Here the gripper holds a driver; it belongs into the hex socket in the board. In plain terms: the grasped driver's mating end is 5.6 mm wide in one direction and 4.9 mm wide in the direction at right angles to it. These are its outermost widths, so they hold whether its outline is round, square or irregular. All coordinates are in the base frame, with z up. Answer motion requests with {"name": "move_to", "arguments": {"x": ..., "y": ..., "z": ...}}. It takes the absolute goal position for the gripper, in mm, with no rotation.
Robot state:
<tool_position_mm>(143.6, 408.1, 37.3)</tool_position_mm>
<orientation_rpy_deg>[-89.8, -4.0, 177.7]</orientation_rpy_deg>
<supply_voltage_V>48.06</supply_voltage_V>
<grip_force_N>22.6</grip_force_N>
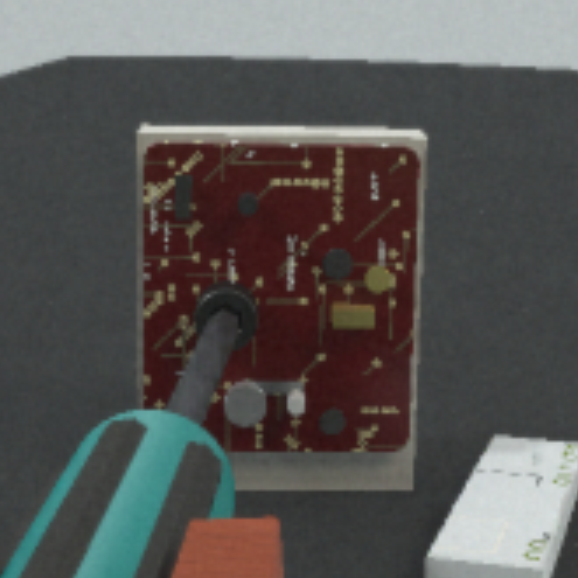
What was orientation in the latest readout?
[-89.8, -4.0, 177.7]
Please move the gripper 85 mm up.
{"name": "move_to", "arguments": {"x": 143.6, "y": 408.1, "z": 122.3}}
